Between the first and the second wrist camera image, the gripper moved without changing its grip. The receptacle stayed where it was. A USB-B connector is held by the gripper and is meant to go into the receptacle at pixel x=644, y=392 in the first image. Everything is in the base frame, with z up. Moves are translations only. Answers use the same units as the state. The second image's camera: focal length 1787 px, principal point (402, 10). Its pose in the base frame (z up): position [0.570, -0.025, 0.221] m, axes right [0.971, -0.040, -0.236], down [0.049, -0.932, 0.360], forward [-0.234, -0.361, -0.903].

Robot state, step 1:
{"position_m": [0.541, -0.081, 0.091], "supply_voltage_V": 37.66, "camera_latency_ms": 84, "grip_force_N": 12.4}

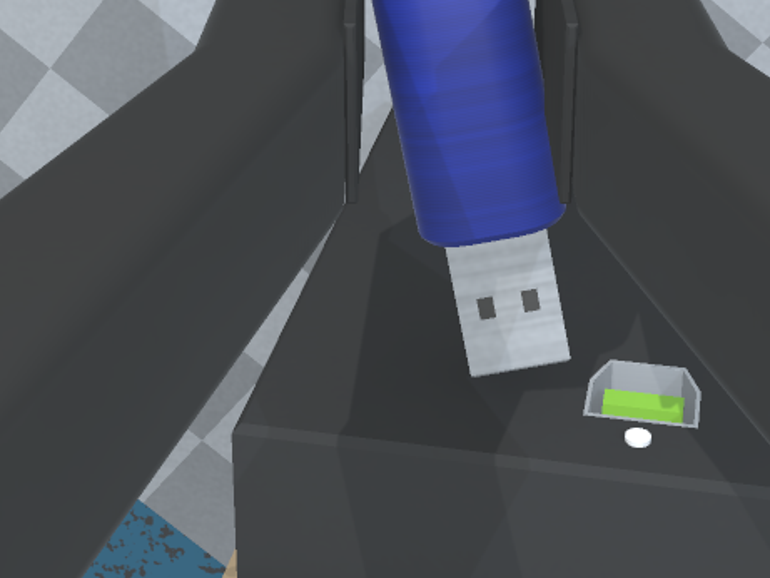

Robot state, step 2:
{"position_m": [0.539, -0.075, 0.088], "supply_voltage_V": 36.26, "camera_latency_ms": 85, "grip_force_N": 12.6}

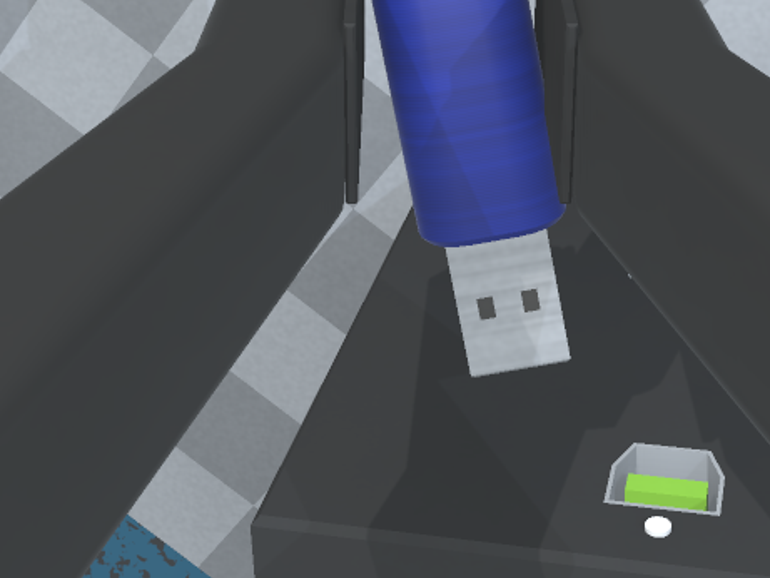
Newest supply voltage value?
36.26 V
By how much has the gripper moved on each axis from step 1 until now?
[-0.002, 0.006, -0.003]
